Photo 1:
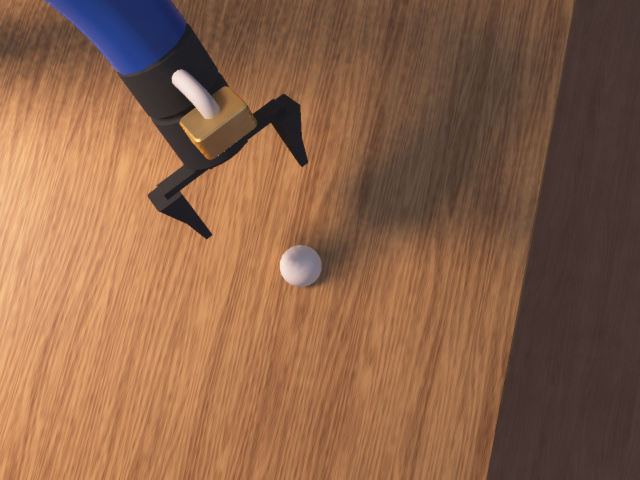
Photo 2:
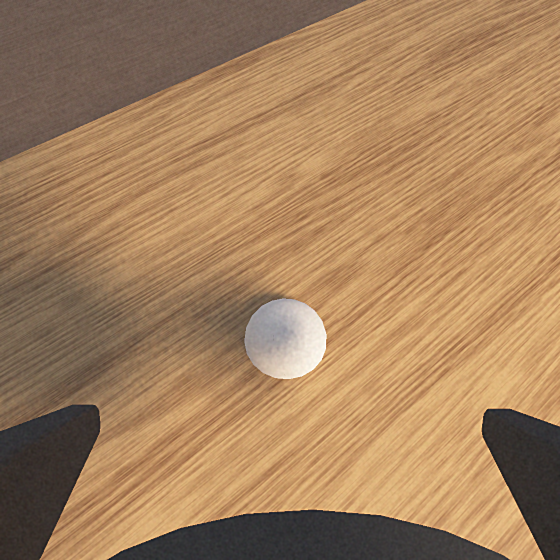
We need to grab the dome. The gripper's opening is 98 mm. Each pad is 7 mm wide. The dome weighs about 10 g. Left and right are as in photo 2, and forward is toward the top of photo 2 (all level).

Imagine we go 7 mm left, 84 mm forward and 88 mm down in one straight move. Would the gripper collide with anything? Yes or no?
Yes
